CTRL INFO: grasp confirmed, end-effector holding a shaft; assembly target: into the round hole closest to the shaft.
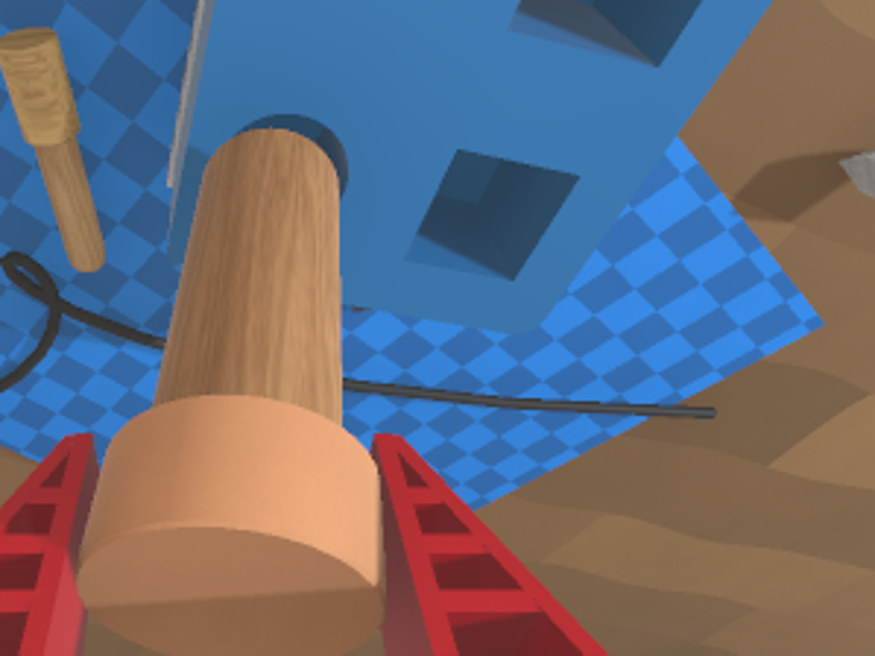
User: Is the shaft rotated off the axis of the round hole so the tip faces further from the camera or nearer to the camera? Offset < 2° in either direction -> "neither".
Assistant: neither
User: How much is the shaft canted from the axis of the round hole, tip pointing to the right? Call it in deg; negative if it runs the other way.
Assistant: 6
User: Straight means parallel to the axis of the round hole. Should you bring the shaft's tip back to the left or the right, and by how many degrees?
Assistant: The left, 6°
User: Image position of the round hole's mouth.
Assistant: [282, 178]
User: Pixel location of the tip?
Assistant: [269, 193]
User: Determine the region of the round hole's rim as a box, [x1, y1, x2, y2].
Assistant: [216, 113, 348, 234]
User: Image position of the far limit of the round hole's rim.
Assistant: [287, 234]
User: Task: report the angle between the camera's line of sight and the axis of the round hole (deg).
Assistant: 29
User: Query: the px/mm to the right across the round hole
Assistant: 4.6
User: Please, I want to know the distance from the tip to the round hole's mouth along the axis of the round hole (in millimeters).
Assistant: 8.3
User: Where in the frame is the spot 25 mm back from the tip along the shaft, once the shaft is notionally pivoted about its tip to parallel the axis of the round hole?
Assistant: [275, 263]
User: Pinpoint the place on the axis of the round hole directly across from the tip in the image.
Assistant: [284, 198]
